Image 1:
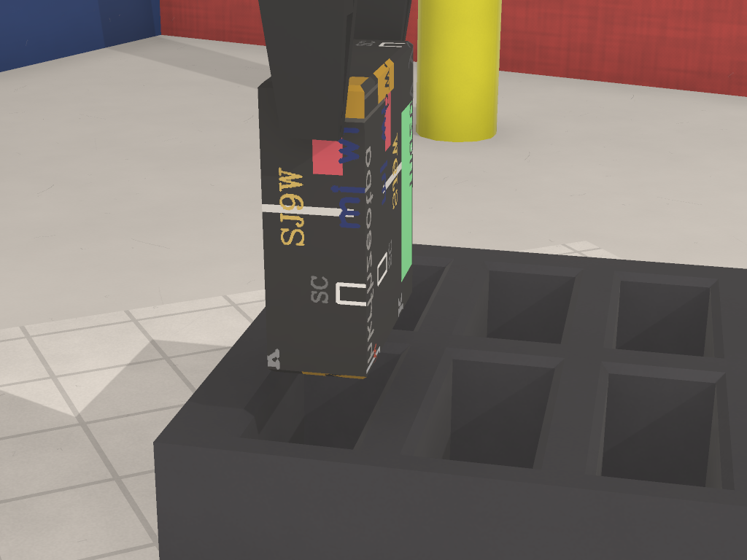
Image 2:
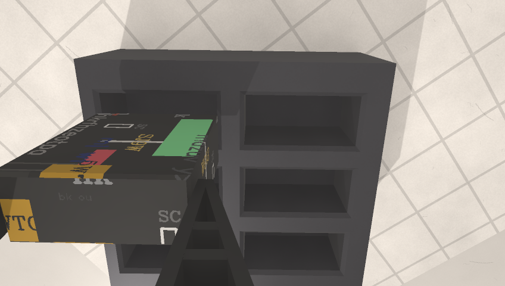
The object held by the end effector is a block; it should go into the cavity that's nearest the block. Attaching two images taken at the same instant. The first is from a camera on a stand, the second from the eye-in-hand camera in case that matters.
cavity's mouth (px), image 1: (325, 386)
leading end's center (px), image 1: (345, 331)
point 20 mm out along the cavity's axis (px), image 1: (324, 301)
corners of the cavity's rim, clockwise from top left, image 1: (303, 337), (401, 346), (351, 444), (236, 432)
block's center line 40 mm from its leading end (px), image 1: (342, 154)
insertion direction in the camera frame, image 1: [-0.01, 0.94, 0.34]
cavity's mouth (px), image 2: (158, 120)
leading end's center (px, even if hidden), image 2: (160, 136)
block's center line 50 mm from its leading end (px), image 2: (111, 193)
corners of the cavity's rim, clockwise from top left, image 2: (97, 93), (216, 95), (217, 145), (104, 144)
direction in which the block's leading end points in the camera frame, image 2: [0.01, -0.32, 0.95]
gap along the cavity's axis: 12.0 mm
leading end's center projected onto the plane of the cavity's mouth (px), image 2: (167, 128)
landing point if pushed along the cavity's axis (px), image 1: (345, 381)
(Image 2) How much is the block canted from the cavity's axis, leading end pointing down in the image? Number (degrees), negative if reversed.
0.7
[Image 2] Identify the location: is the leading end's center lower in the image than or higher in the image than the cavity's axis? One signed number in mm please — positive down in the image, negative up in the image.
3.7
